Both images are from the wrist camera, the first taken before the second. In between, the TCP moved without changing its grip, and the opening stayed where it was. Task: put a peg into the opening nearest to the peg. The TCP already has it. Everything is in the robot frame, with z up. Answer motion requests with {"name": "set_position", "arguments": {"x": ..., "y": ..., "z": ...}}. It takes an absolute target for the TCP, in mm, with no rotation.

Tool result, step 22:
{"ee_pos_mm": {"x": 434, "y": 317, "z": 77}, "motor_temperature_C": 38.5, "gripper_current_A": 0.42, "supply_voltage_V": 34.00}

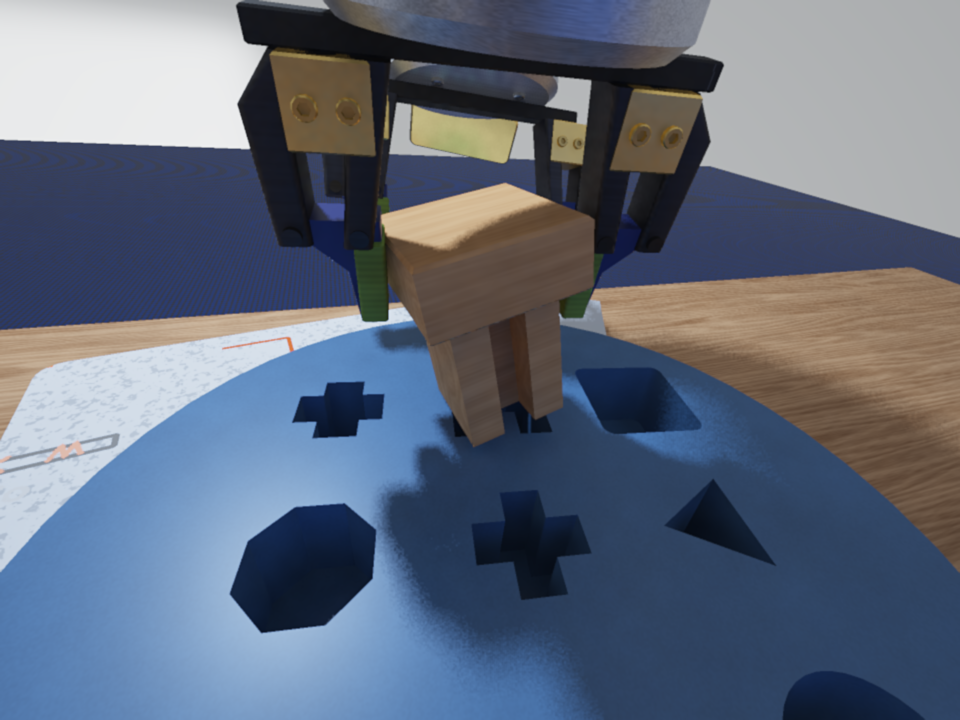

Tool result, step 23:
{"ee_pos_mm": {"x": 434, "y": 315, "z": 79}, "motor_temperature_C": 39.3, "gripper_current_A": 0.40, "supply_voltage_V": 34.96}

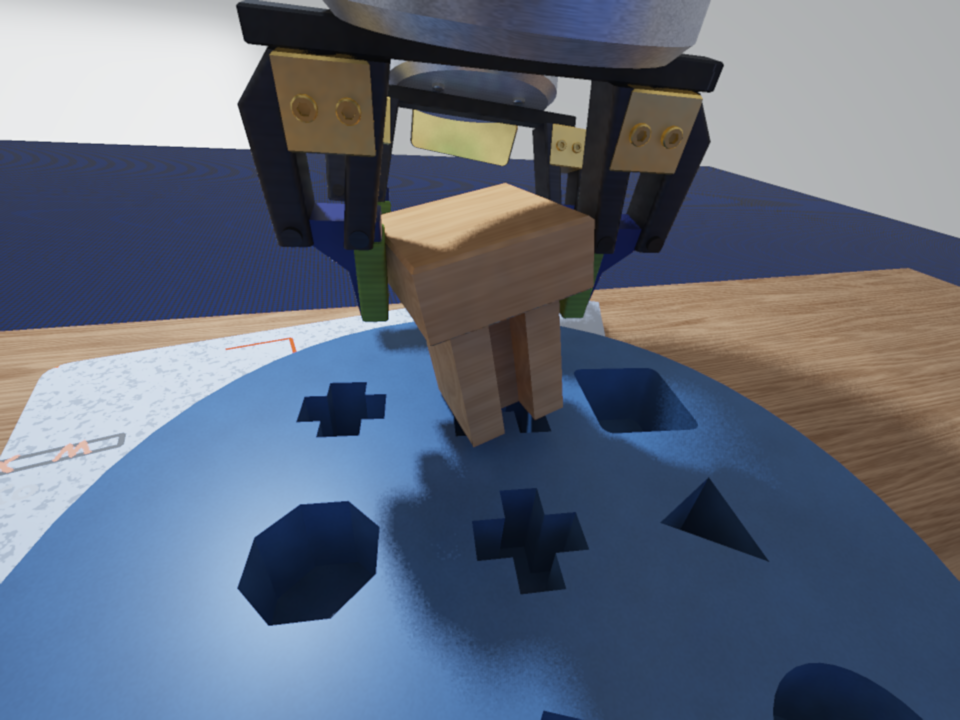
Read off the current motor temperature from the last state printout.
39.3 C
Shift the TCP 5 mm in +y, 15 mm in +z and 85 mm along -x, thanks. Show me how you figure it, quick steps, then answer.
Now at {"x": 434, "y": 315, "z": 79}
Move by {"x": -85, "y": 5, "z": 15}
x: 434 - 85 = 349
y: 315 + 5 = 320
z: 79 + 15 = 94
=> {"name": "set_position", "arguments": {"x": 349, "y": 320, "z": 94}}
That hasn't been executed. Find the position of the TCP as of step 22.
{"x": 434, "y": 317, "z": 77}
